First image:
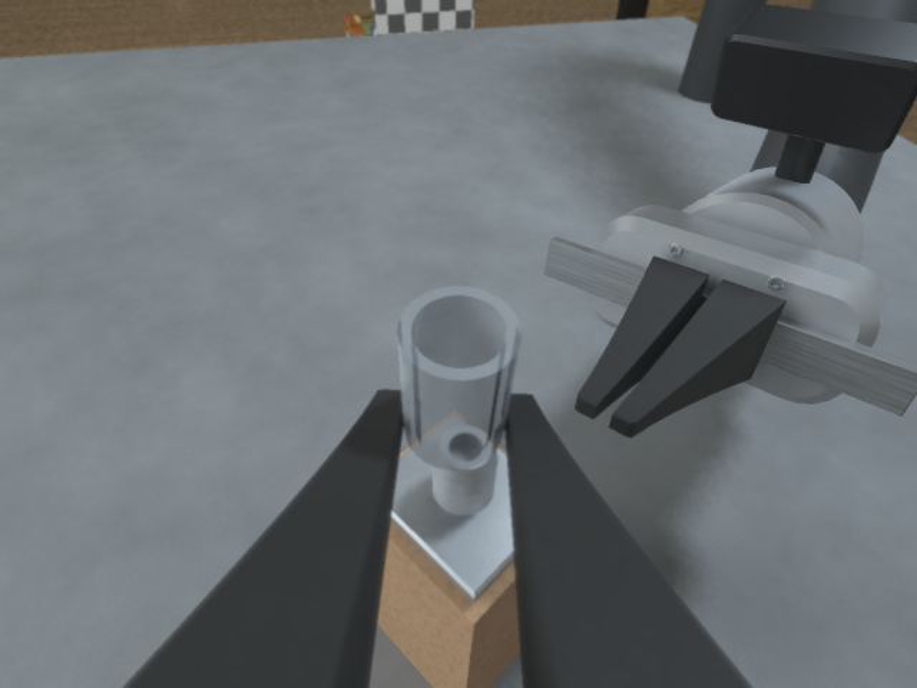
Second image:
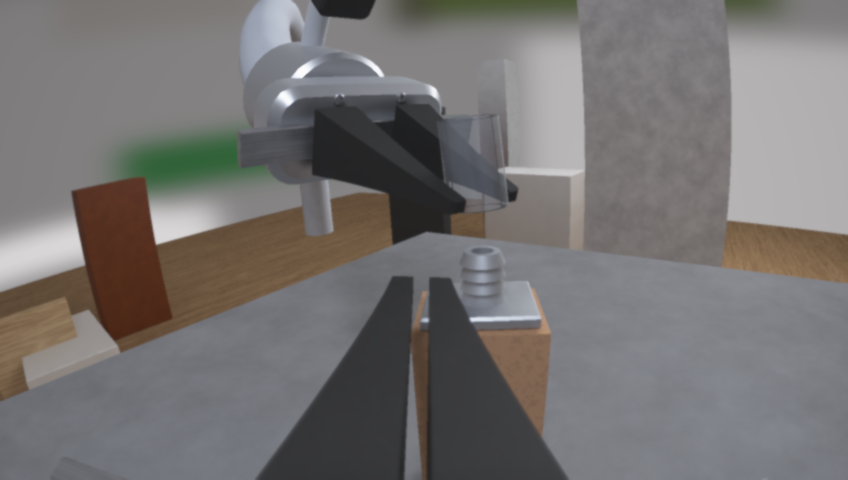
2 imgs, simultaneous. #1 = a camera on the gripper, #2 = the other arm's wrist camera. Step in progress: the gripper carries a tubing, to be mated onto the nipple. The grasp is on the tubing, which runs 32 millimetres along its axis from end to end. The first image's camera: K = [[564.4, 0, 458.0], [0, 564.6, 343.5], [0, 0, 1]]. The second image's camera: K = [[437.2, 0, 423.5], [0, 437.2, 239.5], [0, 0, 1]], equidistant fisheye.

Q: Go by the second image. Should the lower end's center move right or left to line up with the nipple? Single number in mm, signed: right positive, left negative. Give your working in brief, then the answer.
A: Lower end at (478, 208), nipple at (482, 250)
Gap along the axis ≈ 14.3 mm
Pushed straight on, it lands at (479, 246)
Its miss has a component of 2.7 px left
Scale that way ≈ 2.77 px/mm
Offset = 2.7 / 2.77 = 1.0 mm
=> 1.0

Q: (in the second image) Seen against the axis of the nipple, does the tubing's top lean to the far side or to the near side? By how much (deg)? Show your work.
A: If it were straight, the tubing would be seen about 79° from end-on
It's seen about 82° from end-on
Its top leans 82 - 79 = 3° to the far side, so its lower end points to the near side
=> 3 deg to the far side

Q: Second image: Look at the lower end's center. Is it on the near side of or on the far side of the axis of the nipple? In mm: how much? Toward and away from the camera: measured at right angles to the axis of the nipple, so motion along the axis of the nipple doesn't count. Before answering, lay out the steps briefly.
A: The second image: lower end at (478, 208), nipple at (482, 250)
The first image: lower end at (453, 425), nipple at (465, 446)
Let g be the gap along the axis, d the offset away from the second image's camera, and s the offset to the right in the second image
s ≈ -1.0 mm
In the second image it looks 15.2 mm out along the axis: 0.96 g + 0.28 d = 15.2
In the first image it looks 4.3 mm out along the axis: 0.57 g - 0.61 d + 0.55 s = 4.3
Solving: g = 14.3 mm, d = 5.4 mm
=> 5.4 mm to the far side

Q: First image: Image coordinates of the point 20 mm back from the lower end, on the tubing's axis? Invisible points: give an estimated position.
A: (457, 371)

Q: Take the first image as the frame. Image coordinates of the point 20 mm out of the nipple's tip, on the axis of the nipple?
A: (468, 393)

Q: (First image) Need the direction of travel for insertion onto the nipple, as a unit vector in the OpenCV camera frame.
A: [-0.02, 0.71, 0.71]

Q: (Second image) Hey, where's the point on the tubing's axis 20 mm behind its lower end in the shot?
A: (472, 152)

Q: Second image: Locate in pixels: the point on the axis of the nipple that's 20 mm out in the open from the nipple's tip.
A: (480, 194)

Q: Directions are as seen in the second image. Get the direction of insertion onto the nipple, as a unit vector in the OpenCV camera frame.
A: [0.06, 0.97, 0.26]

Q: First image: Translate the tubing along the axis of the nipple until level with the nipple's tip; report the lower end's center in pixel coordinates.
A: (452, 462)

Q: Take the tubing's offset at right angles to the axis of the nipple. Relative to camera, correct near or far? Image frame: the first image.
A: Far

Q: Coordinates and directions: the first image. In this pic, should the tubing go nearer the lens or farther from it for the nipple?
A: Farther

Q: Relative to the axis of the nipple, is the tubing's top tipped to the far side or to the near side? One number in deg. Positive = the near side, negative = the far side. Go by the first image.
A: 5
